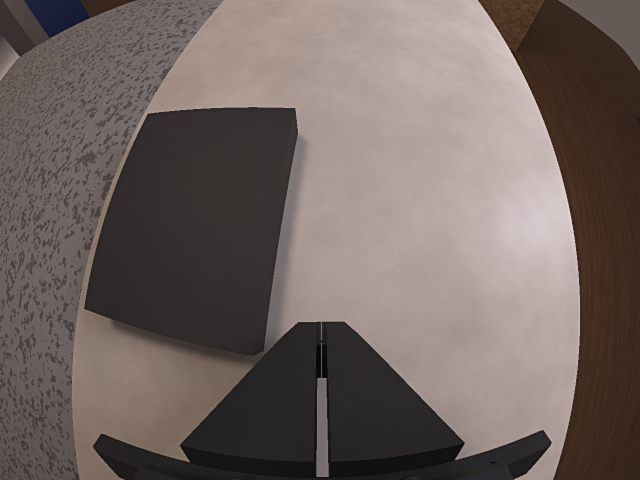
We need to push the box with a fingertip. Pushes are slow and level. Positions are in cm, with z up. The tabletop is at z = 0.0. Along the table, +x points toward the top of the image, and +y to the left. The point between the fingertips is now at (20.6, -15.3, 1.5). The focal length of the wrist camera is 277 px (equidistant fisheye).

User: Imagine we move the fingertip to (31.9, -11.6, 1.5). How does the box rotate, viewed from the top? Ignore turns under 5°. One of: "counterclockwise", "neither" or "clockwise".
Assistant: counterclockwise

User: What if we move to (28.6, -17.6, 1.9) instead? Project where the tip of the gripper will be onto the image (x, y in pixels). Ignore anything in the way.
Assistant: (367, 164)

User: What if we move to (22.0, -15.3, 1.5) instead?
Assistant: (321, 303)

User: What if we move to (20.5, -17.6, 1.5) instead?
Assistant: (376, 338)
